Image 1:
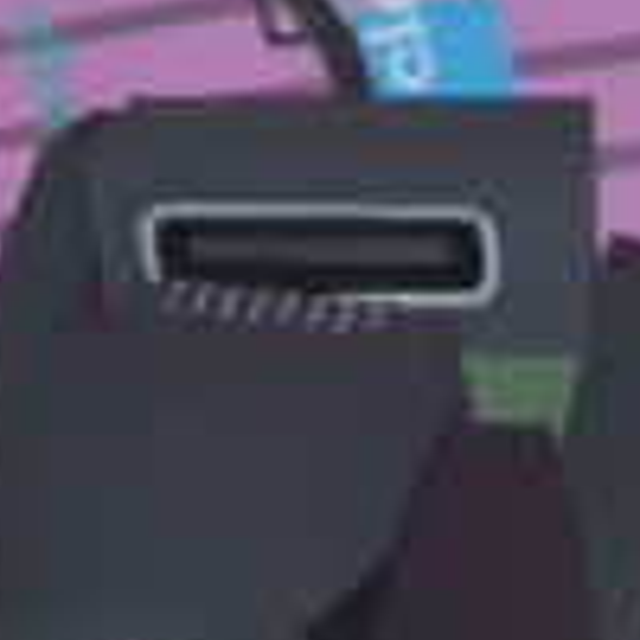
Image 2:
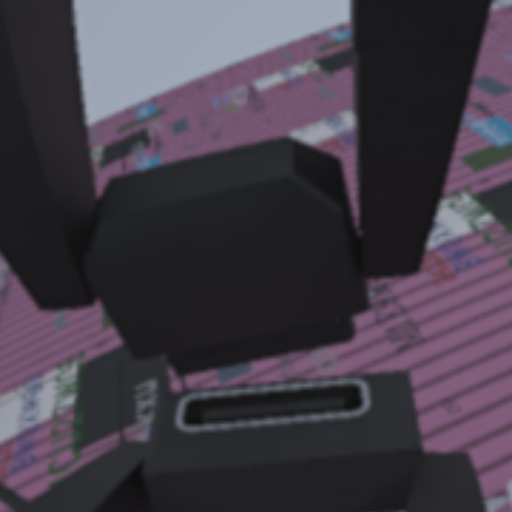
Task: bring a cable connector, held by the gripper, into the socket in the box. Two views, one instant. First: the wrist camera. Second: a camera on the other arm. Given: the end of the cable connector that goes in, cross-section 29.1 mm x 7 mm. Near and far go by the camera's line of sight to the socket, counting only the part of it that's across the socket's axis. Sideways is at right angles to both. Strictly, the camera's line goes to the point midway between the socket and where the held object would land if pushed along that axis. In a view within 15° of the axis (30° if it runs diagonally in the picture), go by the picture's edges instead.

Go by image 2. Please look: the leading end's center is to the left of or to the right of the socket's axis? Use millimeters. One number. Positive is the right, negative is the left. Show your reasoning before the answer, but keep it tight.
Leading end at [263, 343], socket at [272, 404]
Gap along the axis ≈ 11.9 mm
Pushed straight in, it lands at [273, 404]
Its miss has a component of 1.0 px to the right
Scale that way ≈ 6.16 px/mm
Offset = 1.0 / 6.16 = 0.2 mm
Final answer: 0.2
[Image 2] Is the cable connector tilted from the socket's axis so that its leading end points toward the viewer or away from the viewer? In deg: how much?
Away, 13°
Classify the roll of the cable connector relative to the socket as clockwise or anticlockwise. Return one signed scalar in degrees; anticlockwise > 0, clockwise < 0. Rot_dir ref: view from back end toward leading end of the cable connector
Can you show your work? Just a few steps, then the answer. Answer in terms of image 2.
Across its leading end, its midline runs from [174, 362] to [355, 324]
Matched to the socket, that would run from [174, 362] to [355, 324]
So it's rolled about 0°
Final answer: 0
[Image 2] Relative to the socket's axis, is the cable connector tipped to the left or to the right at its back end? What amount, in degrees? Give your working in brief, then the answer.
Leading end at [263, 343]
30 mm back along its center line: [203, 195]
If it were straight, that would be at [238, 160]
The difference has a component of 38.4 px to the left
At about 7.56 px/mm, that's 38.4 / 7.56 = 5.1 mm
Its back end leans asin(5.1 / 30) = 10° that way, so its leading end points to the right
Final answer: Left, 10°
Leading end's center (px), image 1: [289, 320]
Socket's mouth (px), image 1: [316, 254]
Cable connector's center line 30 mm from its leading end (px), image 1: [162, 608]
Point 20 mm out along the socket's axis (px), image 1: [265, 372]
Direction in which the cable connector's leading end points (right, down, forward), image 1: [0.13, -0.67, 0.73]
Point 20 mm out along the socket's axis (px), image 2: [255, 298]
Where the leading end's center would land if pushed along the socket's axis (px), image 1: [318, 253]
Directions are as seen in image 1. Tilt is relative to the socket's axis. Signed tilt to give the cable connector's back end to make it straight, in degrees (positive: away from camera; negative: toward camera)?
-17°
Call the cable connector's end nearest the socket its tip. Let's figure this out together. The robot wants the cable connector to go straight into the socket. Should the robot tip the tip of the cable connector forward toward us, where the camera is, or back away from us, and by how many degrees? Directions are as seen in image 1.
Back away from us, 17 degrees.
